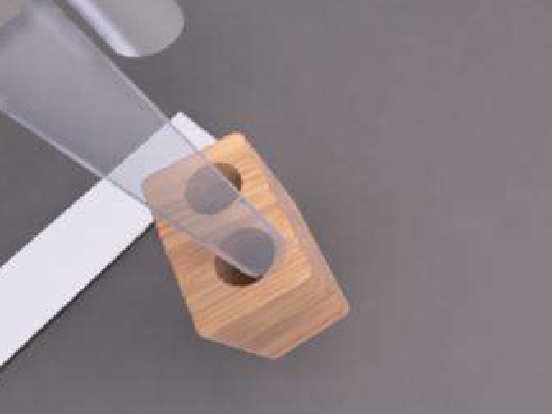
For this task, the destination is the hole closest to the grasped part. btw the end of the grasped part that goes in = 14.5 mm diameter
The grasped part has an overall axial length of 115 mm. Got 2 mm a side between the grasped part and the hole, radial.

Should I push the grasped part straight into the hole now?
Not yet. Shift the grasped part 7.6 mm left. Then push it straight in.
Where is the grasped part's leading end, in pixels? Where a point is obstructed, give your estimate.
[262, 252]
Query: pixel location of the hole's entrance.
[244, 256]
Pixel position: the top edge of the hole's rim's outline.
[250, 227]
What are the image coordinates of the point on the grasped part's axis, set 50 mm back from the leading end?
[184, 188]
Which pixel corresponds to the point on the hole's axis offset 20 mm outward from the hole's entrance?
[218, 236]
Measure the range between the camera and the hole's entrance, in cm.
18.0 cm
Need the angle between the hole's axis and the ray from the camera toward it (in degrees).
26 deg
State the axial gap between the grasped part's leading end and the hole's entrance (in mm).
6.4 mm
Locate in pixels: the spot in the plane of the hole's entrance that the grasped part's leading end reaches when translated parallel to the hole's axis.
[269, 258]
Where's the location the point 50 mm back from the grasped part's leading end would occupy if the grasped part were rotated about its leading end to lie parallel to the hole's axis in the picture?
[184, 188]
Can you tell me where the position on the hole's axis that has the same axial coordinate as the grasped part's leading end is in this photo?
[237, 250]
